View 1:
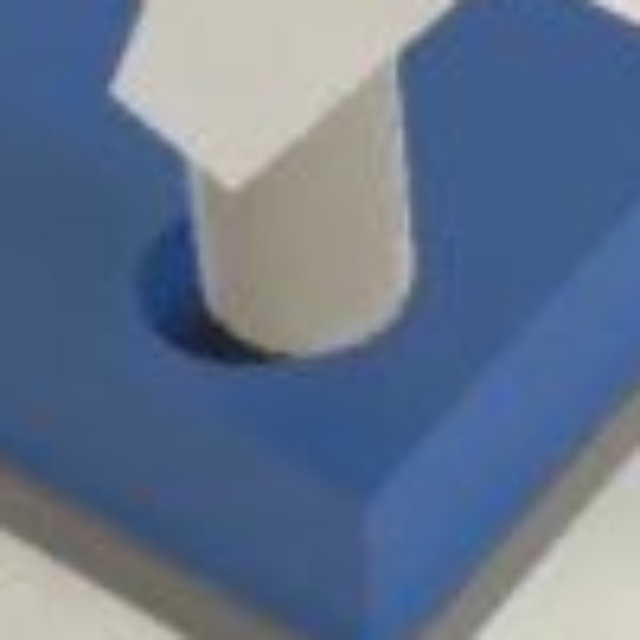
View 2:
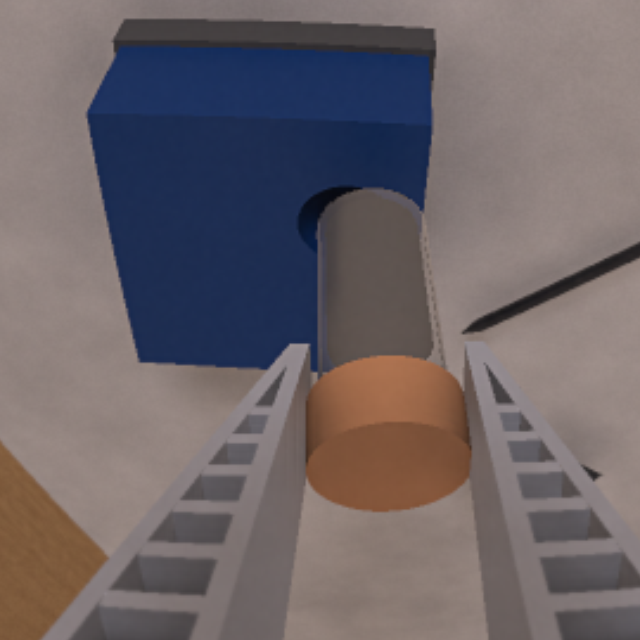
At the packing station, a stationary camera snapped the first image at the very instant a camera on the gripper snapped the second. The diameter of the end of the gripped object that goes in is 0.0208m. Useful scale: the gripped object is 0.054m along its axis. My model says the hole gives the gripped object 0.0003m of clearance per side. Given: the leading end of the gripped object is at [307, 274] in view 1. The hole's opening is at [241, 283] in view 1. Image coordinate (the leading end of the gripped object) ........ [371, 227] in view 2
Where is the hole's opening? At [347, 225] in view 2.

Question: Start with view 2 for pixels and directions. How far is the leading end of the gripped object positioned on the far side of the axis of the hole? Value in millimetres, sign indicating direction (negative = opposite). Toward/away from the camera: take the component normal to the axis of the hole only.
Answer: -12.3
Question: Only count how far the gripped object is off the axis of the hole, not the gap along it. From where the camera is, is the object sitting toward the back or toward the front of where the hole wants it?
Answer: front
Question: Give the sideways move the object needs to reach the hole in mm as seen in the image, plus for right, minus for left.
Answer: -4.8 mm
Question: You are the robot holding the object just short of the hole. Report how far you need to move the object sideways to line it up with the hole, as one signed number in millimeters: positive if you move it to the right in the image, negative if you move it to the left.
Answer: -4.8 mm
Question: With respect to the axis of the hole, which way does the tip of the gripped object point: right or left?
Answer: Left
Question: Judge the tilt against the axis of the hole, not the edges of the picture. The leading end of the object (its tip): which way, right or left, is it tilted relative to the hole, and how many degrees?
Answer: Left, 3.8°
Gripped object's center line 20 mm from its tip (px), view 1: [294, 147]
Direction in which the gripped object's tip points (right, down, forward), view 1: [0.10, 0.69, 0.71]
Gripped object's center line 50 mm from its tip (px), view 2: [388, 447]
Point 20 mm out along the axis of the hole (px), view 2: [343, 292]
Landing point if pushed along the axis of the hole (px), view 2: [372, 181]
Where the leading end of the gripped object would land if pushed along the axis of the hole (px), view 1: [311, 367]
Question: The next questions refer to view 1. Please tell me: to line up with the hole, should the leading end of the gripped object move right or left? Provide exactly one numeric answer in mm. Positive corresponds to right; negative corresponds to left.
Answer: -6.6
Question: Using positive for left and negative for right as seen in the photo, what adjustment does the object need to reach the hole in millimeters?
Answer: +6.6 mm
